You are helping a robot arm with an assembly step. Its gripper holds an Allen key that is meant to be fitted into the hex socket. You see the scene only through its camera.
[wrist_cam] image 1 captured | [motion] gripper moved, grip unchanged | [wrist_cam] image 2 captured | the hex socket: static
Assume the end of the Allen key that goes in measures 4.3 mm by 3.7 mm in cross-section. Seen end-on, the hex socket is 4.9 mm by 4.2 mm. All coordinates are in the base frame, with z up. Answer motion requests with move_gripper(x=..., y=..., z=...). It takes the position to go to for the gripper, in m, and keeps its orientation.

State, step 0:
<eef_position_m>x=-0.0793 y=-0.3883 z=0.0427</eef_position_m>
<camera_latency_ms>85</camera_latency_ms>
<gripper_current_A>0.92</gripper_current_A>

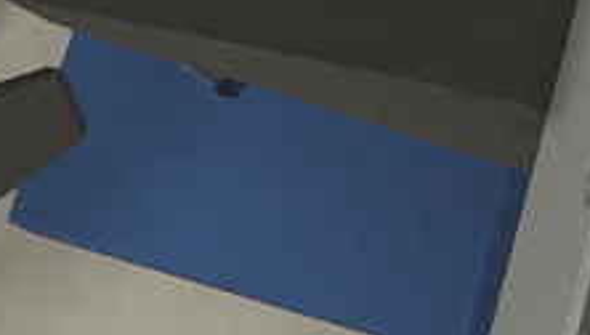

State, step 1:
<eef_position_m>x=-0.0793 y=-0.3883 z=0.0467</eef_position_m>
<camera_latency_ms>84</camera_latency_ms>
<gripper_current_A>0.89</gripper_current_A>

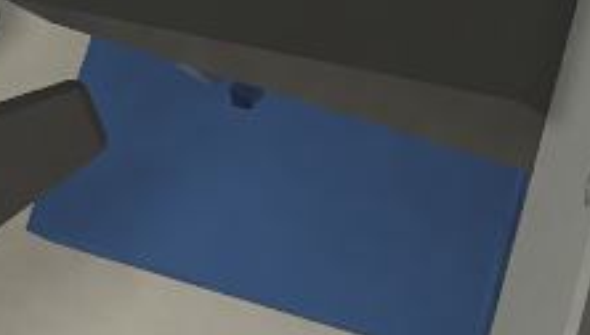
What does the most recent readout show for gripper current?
0.89 A

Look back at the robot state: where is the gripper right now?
x=-0.0793 y=-0.3883 z=0.0467

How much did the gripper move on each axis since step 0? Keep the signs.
x=0.0000 y=0.0000 z=0.0040
